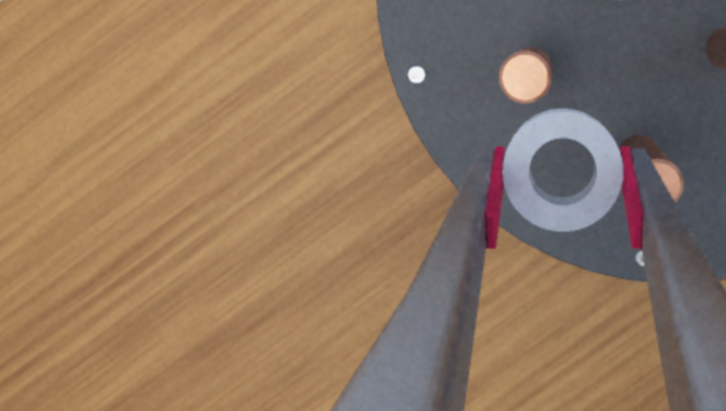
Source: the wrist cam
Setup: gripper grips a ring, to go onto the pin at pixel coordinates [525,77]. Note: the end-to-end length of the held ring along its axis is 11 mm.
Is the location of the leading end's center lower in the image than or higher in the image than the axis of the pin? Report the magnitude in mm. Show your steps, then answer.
Leading end at [562, 165], pin at [525, 77]
Gap along the axis ≈ 31.9 mm
Pushed straight on, it lands at [561, 146]
Its miss has a component of 69.1 px down in the image
Scale that way ≈ 4.29 px/mm
Offset = 69.1 / 4.29 = 16.1 mm
Answer: lower, 16.1 mm
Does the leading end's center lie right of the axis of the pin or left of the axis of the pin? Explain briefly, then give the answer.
Leading end at [562, 165], pin at [525, 77]
Gap along the axis ≈ 31.9 mm
Pushed straight on, it lands at [561, 146]
Its miss has a component of 36.1 px right
Scale that way ≈ 4.31 px/mm
Offset = 36.1 / 4.31 = 8.4 mm
Answer: right
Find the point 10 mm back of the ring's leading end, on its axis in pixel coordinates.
[562, 171]
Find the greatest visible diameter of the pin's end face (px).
45 px
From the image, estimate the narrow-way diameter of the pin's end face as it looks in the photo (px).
44 px
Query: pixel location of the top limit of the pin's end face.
[525, 54]
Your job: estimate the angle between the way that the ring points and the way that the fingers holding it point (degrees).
15°
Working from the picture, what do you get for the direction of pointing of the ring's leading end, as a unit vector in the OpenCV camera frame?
[0.00, -0.05, 1.00]
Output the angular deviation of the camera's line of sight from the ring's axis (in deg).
7°
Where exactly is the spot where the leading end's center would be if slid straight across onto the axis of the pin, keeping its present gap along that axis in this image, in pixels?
[520, 85]
